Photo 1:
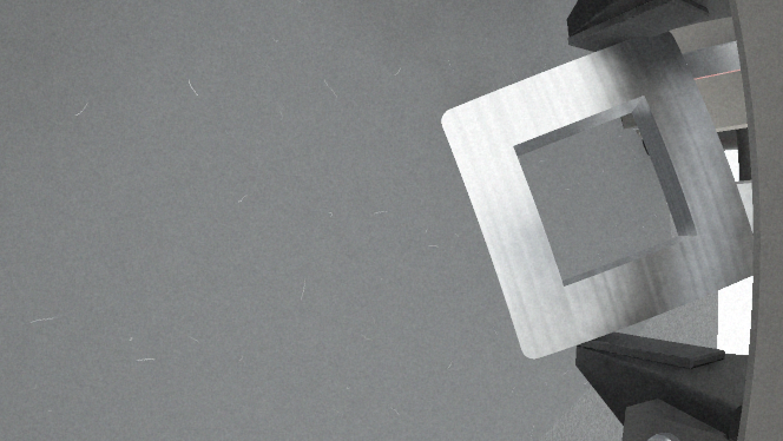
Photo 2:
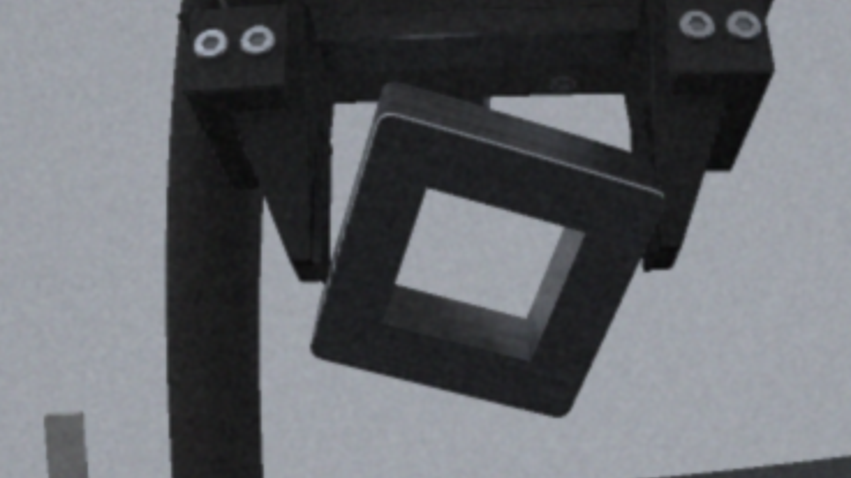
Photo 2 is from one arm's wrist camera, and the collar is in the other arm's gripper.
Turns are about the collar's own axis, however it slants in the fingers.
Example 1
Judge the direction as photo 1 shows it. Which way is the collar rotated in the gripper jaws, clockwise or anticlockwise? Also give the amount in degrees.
Anticlockwise, 19.8 degrees

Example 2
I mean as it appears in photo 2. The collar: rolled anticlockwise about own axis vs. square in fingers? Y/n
No

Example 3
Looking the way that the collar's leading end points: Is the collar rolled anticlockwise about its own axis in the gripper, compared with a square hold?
Yes
